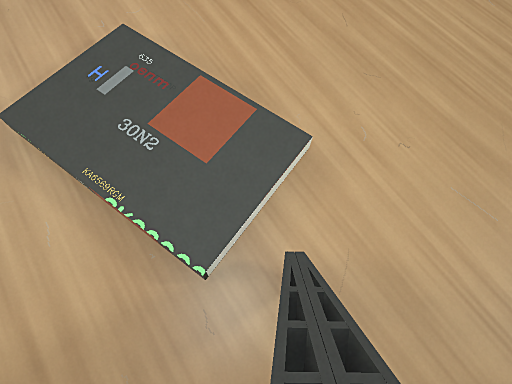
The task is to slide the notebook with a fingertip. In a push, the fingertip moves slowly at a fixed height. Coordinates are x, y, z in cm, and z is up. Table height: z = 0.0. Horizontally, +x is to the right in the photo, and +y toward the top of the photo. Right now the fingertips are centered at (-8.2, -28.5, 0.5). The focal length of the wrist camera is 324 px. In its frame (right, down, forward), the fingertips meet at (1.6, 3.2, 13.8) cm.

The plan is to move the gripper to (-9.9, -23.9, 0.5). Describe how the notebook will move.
It slides, and turns counterclockwise by about 10° (seen from above).

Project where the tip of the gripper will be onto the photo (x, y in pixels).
(253, 173)

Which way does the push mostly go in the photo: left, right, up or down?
up

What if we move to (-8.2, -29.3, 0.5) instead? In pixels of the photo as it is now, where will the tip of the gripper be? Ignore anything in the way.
(294, 288)

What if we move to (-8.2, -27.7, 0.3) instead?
(291, 251)

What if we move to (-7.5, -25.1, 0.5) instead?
(303, 196)

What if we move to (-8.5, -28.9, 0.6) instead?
(286, 278)

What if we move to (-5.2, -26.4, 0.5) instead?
(355, 222)

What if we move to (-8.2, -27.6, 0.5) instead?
(292, 247)
